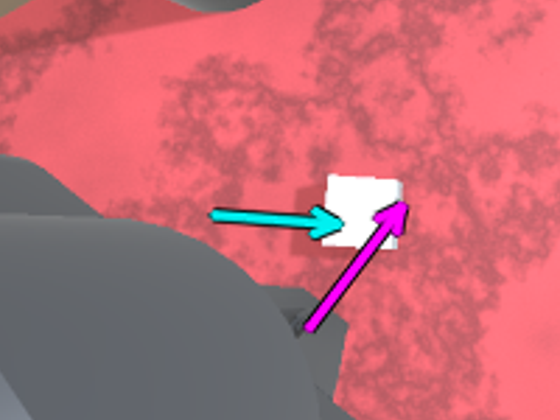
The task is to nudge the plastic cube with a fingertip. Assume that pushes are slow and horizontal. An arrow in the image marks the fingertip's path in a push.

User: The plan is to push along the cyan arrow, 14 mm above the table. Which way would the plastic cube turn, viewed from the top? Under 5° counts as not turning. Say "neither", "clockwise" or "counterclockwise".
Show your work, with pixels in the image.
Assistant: The push goes from (214, 215) to (337, 224).
In the image, it goes mostly right.
The center of mass is at (363, 212).
The push's line passes below the center of mass.
Pushing right, below the center of mass, turns it counterclockwise.
Answer: counterclockwise
